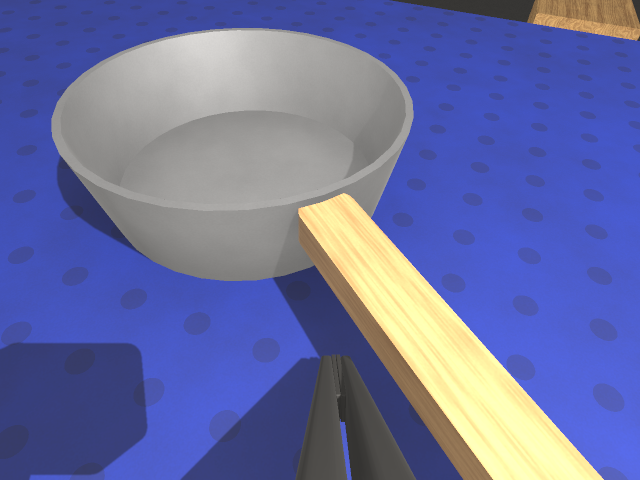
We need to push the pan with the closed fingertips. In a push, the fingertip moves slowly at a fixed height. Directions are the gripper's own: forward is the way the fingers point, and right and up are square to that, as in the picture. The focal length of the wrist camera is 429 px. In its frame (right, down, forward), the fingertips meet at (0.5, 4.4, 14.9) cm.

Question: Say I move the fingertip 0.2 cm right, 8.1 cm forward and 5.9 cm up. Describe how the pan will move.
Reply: It slides, and turns counterclockwise by about 30° (seen from above).

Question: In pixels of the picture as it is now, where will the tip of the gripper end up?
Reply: (333, 182)

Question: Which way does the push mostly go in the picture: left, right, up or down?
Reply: up

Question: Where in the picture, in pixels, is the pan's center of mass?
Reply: (252, 161)
